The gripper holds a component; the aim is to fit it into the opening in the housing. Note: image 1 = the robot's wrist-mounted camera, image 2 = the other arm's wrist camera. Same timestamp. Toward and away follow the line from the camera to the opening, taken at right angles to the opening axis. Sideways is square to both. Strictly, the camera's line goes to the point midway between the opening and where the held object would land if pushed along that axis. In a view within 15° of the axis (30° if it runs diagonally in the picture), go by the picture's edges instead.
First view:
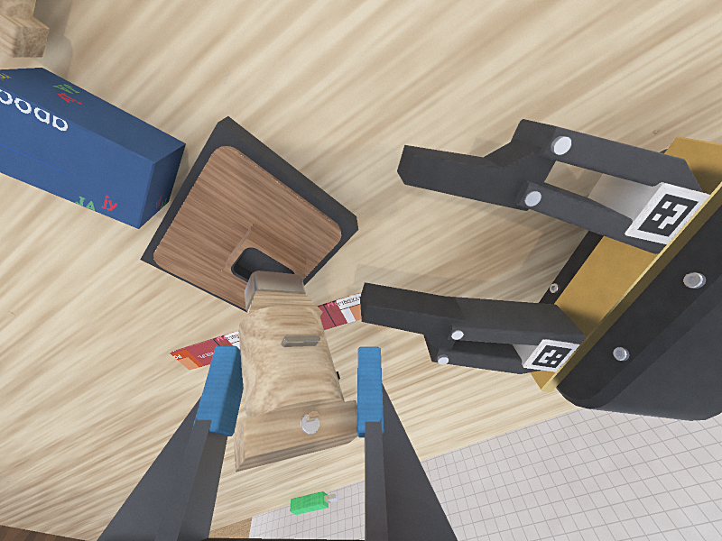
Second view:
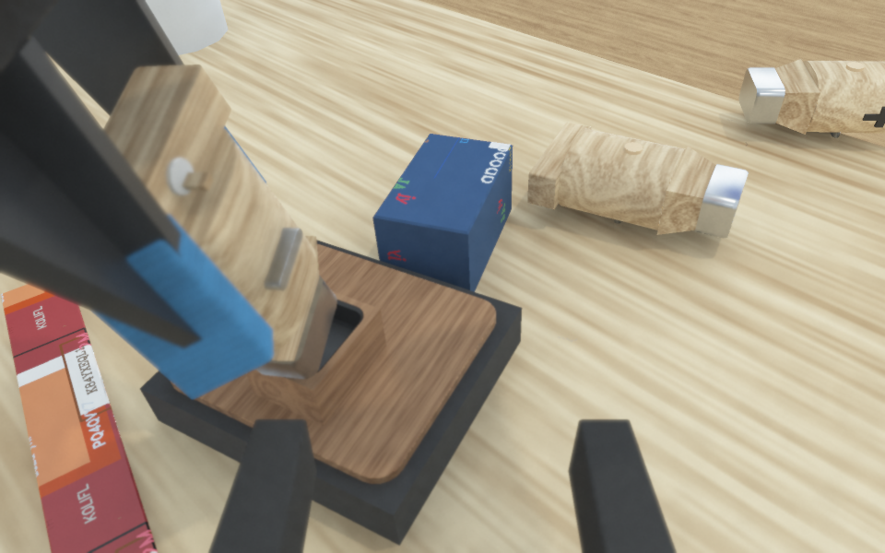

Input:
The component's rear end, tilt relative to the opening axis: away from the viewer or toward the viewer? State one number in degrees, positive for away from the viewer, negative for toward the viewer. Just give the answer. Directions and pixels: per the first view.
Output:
7

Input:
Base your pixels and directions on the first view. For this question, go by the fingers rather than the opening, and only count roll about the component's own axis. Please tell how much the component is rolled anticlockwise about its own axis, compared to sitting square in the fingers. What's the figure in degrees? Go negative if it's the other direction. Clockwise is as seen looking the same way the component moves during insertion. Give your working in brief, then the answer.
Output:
Across its tip, its midline runs from (248, 282) to (296, 285)
Square in the fingers, that would run from (248, 290) to (297, 277)
So it's rolled about 29° clockwise
So: -29

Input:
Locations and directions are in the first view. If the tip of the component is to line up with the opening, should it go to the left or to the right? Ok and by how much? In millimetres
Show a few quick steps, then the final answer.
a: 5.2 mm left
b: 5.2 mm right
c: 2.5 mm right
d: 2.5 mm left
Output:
Tip at (273, 283), opening at (263, 272)
Gap along the axis ≈ 5.0 mm
Pushed straight in, it lands at (275, 276)
Its miss has a component of 12.4 px to the right
Scale that way ≈ 2.4 px/mm
Offset = 12.4 / 2.4 = 5.2 mm
So: a

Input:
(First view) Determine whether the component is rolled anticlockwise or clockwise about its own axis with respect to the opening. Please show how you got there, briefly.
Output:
Across its tip, its midline runs from (248, 282) to (296, 285)
Matched to the opening, that would run from (251, 277) to (293, 289)
So it's rolled about 15° anticlockwise
So: anticlockwise

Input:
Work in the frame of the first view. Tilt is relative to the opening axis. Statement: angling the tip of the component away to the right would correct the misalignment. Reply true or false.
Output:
true

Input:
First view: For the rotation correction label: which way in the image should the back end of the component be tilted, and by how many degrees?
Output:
Left, 19°

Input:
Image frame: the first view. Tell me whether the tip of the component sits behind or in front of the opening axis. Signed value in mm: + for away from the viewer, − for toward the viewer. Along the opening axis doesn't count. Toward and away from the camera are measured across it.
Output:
0.5
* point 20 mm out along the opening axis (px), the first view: (253, 304)
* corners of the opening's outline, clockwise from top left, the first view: (249, 246), (296, 274), (275, 296), (230, 271)
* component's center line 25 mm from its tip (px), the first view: (283, 334)
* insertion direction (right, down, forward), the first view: [-0.07, -0.59, 0.80]
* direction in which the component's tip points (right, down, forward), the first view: [-0.31, -0.73, 0.60]
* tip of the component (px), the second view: (299, 334)
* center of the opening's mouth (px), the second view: (312, 332)
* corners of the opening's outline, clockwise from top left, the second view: (313, 293), (365, 312), (310, 377), (255, 353)
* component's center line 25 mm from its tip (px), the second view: (248, 282)
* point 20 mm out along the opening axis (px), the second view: (295, 270)
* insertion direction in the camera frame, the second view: [0.05, 0.73, 0.68]
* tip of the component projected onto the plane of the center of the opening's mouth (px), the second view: (303, 348)
